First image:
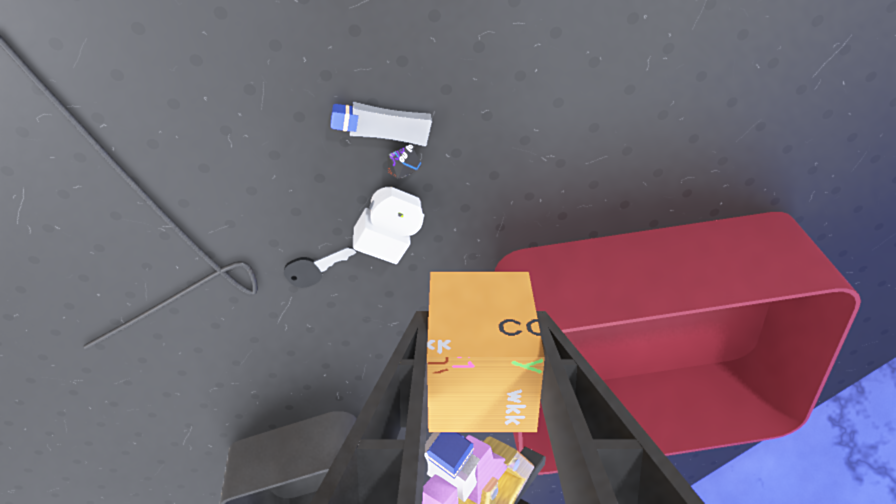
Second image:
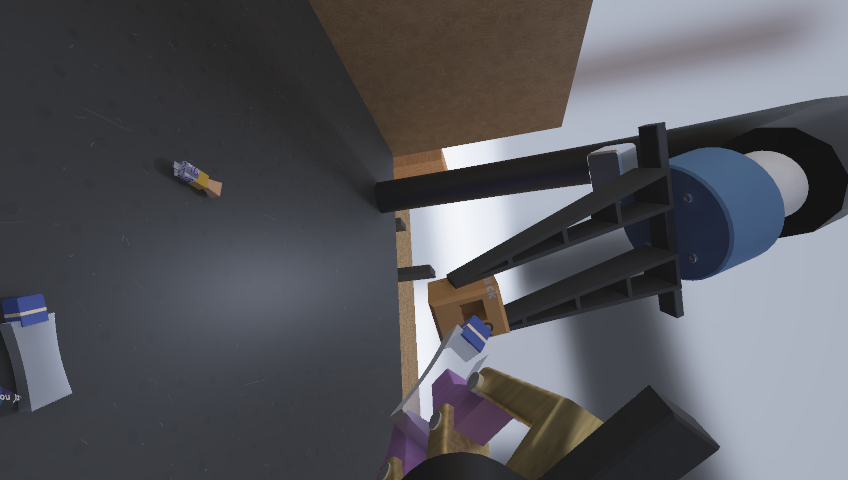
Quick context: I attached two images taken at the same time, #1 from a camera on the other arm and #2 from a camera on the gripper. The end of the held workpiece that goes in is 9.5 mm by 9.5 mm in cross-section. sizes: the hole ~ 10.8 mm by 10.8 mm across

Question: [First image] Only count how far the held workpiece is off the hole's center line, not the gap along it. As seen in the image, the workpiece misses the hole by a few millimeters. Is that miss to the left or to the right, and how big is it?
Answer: To the left, 4.6 mm
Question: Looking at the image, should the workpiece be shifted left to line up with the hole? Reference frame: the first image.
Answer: No
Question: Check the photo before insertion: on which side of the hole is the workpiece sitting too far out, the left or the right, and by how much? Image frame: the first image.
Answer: The left, 4.6 mm
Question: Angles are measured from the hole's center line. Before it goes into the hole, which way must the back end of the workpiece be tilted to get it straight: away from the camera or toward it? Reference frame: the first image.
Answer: The back end must be tilted 29° toward the camera.
